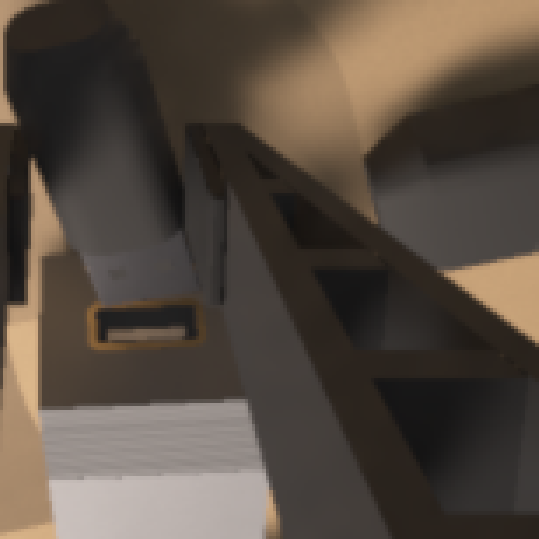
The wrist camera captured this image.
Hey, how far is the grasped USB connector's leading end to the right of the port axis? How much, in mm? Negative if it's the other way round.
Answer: 0.7

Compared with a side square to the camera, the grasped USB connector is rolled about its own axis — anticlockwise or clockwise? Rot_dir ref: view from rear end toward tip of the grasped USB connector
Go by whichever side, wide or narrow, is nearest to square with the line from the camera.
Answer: Clockwise

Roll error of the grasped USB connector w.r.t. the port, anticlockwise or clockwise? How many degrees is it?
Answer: 0 degrees

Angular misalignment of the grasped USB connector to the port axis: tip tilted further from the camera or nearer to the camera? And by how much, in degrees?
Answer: Further, 1 degree

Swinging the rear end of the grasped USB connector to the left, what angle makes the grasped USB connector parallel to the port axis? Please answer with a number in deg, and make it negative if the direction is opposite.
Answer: -12

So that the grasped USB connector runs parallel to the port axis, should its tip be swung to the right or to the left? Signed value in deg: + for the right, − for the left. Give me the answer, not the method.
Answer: -12
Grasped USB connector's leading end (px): [151, 284]
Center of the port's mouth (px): [146, 323]
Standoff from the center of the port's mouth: 8.3 mm
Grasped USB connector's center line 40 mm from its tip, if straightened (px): [142, 20]
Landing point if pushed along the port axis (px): [152, 326]
